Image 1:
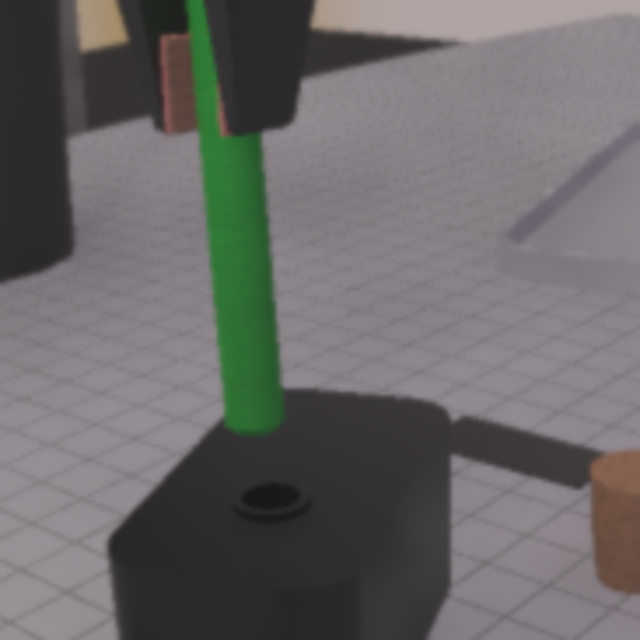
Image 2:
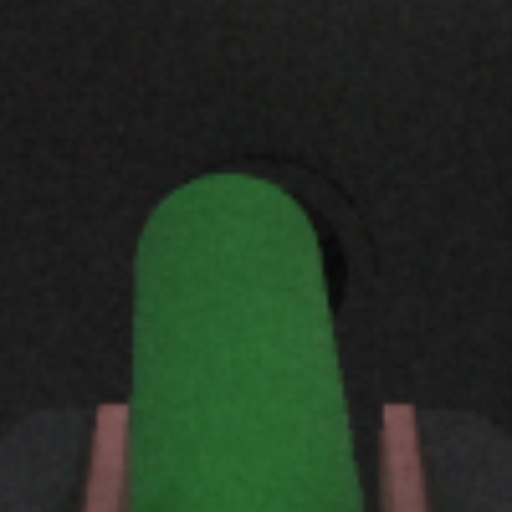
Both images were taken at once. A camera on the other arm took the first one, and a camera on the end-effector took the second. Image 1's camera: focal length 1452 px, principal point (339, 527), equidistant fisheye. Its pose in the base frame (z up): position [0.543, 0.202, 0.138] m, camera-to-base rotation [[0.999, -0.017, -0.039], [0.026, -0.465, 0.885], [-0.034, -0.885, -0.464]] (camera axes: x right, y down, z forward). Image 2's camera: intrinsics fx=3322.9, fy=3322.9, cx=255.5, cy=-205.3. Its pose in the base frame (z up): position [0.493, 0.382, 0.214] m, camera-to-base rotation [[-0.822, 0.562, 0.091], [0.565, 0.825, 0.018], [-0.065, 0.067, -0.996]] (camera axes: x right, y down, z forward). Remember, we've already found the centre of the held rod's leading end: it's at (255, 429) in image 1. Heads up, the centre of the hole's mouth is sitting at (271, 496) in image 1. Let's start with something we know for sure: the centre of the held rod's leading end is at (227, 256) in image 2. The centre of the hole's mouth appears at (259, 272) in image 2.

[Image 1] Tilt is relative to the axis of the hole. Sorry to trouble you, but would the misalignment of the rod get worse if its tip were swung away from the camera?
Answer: No

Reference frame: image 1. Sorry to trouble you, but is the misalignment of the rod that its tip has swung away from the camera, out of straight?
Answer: No

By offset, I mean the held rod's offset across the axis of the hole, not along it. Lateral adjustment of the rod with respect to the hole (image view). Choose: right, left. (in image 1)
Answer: Right

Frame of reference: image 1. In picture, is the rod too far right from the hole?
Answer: No

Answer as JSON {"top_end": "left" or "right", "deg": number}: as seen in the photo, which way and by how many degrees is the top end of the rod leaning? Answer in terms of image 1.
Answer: {"top_end": "left", "deg": 1.5}

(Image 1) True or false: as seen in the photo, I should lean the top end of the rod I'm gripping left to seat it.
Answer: False

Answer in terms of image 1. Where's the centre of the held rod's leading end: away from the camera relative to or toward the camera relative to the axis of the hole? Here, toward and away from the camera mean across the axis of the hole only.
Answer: Toward

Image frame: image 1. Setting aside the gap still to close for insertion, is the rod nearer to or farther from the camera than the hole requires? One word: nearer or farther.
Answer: nearer
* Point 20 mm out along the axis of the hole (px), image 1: (264, 378)
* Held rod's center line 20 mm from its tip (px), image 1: (244, 301)
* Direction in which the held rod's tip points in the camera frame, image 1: [0.07, 0.93, 0.36]
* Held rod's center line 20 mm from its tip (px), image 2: (235, 378)
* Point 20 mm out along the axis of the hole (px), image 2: (233, 359)
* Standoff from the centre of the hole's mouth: 13 mm
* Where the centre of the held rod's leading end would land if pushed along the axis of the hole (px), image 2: (245, 206)
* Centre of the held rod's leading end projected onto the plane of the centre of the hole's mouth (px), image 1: (260, 506)
